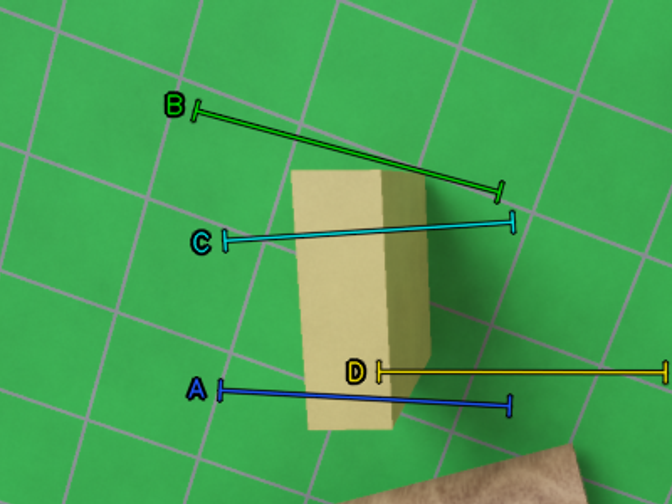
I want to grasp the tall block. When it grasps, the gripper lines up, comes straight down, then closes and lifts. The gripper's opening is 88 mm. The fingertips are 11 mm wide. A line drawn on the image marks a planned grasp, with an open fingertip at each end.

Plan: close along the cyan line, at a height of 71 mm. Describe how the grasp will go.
It's held firmly, and lifts cleanly.
